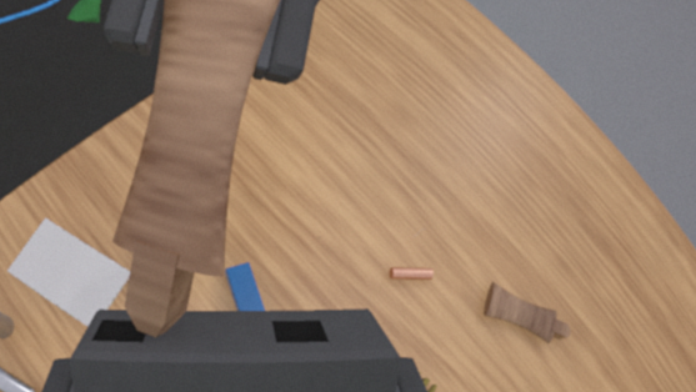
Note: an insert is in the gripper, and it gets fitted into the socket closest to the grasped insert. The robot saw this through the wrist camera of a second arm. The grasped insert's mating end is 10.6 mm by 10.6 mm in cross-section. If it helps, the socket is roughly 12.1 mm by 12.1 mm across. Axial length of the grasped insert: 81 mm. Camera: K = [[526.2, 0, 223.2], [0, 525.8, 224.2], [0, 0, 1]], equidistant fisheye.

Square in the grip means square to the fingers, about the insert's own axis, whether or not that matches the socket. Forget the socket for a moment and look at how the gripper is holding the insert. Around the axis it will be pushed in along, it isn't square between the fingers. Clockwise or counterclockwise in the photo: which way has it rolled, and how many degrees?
clockwise, 23 degrees
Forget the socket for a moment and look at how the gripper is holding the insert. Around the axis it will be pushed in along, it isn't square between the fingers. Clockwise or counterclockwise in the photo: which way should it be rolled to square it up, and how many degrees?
counterclockwise, 23 degrees
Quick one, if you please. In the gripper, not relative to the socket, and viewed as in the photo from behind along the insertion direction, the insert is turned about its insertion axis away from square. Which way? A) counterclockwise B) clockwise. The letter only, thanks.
B
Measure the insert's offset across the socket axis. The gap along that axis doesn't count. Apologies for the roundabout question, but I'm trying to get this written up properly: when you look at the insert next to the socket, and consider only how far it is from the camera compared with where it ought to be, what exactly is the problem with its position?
It's too close to the camera
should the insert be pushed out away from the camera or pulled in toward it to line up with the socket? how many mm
pushed out away from the camera, 3 mm
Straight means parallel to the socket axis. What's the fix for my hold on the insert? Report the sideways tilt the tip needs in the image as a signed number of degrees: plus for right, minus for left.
12°
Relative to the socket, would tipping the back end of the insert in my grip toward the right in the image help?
No
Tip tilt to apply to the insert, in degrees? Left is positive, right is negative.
-12°
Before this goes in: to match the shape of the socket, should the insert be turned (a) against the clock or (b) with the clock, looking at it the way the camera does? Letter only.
a
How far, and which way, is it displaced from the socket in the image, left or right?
7 mm right
